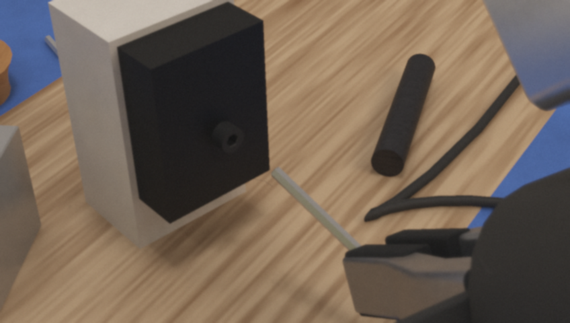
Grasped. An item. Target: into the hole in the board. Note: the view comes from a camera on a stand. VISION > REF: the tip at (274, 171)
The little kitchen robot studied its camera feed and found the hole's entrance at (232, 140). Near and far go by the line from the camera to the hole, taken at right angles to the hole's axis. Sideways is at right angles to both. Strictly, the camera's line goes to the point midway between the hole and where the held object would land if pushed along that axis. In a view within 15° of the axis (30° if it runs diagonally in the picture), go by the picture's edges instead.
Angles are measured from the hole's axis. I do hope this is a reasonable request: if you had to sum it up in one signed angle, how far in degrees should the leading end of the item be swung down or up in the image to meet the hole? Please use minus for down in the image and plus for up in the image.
-9°
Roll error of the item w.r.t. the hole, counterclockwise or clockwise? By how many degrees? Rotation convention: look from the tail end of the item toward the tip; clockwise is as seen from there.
Hard to tell from this view: somewhere between 34° clockwise and 4° clockwise. I'd look again from closer, or from another side.
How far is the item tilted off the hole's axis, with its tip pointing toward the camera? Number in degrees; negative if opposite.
20
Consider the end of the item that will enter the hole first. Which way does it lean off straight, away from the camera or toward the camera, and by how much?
Toward the camera, 20°
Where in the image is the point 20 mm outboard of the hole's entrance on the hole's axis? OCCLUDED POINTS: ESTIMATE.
(267, 164)
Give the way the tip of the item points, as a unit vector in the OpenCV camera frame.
[-0.69, -0.66, 0.30]
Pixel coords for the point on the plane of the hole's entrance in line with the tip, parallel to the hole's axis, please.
(231, 141)
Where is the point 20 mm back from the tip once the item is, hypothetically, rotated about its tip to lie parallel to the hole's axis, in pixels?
(312, 197)
